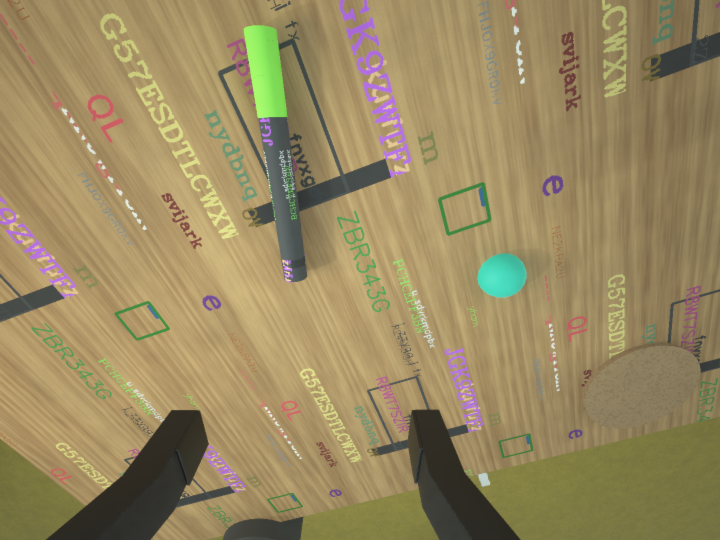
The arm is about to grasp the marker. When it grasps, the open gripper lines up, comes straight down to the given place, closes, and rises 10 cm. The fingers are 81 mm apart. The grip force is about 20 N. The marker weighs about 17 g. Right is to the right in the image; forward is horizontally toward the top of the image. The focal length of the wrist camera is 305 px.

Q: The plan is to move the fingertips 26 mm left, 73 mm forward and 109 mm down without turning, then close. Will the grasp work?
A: Yes.
